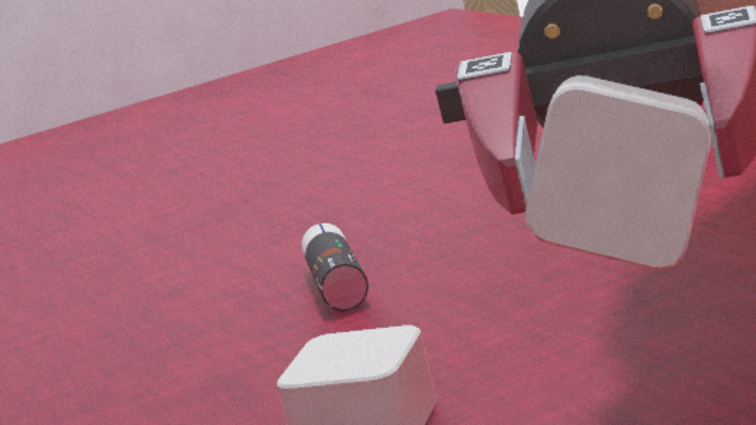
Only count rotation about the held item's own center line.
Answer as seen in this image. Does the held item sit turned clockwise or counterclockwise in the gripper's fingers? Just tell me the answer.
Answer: Clockwise

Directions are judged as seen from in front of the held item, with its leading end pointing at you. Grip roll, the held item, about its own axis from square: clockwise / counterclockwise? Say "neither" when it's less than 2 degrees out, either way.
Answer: Clockwise

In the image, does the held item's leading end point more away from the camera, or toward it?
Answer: Toward

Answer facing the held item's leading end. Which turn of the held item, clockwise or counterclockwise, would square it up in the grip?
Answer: Counterclockwise
